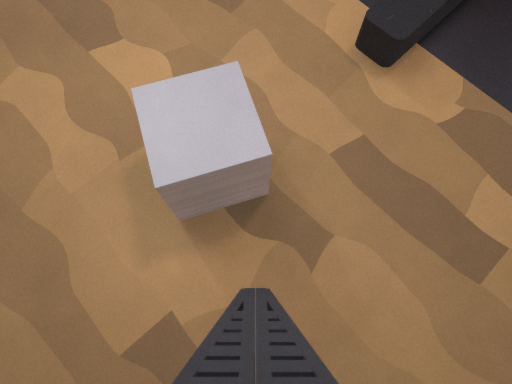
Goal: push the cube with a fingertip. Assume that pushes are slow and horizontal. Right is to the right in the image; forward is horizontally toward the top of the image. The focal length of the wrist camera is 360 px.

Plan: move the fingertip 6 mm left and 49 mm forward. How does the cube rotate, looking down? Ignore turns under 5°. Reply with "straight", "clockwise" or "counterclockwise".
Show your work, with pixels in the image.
The push goes from (255, 295) to (237, 146).
In the image, it goes mostly up.
The center of mass is at (206, 146). Projected to the push's height, it's at (204, 140).
The push's line passes right of the center of mass.
Pushing up, right of the center of mass, turns it counterclockwise.
Answer: counterclockwise
